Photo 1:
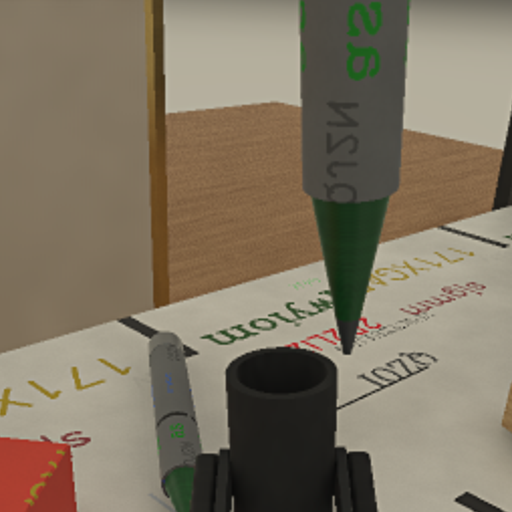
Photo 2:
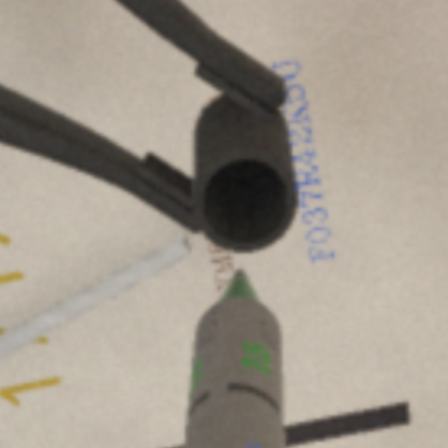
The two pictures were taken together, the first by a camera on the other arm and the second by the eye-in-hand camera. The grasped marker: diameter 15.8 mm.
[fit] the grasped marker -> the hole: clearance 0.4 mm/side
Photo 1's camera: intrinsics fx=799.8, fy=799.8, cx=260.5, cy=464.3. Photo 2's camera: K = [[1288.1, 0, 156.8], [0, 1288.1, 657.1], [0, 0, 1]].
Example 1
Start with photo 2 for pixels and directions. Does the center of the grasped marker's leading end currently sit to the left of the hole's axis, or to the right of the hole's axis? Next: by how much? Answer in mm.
Left, 1.8 mm

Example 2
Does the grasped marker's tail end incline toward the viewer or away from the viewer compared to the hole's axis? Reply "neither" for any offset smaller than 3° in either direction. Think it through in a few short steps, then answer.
If it were straight, the grasped marker would be seen about 24° from end-on
It's seen about 22° from end-on
Its tail end leans 24 - 22 = 2° toward the viewer, so its leading end points away from the viewer
So: neither

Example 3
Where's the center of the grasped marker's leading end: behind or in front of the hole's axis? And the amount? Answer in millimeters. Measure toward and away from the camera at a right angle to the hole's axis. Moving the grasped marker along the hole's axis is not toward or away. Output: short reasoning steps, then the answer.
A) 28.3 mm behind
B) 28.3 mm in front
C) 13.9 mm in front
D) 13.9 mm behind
Photo 2: leading end at (240, 272), hole at (245, 202)
Photo 1: leading end at (347, 353), hole at (281, 371)
Let g be the gap along the axis, d the offset away from photo 2's camera, and s the offset to the right in photo 2
s ≈ -1.8 mm
In photo 2 it looks 13.0 mm out along the axis: 0.37 g + 0.93 d + 0.01 s = 13.0
In photo 1 it looks 3.2 mm out along the axis: 0.89 g + 0.27 d + 0.38 s = 3.2
Solving: g = 0.1 mm, d = 13.9 mm
So: D

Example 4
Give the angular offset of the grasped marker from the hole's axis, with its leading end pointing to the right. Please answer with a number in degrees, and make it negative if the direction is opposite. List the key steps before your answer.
Leading end at (240, 272)
50 mm back along its center line: (236, 386)
If it were straight, that would be at (247, 399)
The difference has a component of 10.0 px to the left
At about 5.93 px/mm, that's 10.0 / 5.93 = 1.7 mm
Its tail end leans asin(1.7 / 50) = 2° that way, so its leading end points to the right
So: 2
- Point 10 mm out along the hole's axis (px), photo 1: (280, 320)
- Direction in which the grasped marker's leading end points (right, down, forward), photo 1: [0.05, 0.79, 0.61]
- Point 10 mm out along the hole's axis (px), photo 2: (246, 223)
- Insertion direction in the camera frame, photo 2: [0.03, -0.66, 0.75]
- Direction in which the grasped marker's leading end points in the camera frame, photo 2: [0.06, -0.62, 0.78]
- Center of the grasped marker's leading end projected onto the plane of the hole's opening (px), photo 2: (240, 271)
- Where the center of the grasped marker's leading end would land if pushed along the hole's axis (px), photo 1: (347, 354)

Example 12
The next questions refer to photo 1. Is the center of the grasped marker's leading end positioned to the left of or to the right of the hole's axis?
Right

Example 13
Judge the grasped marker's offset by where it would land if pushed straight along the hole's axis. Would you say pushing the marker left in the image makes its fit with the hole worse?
No
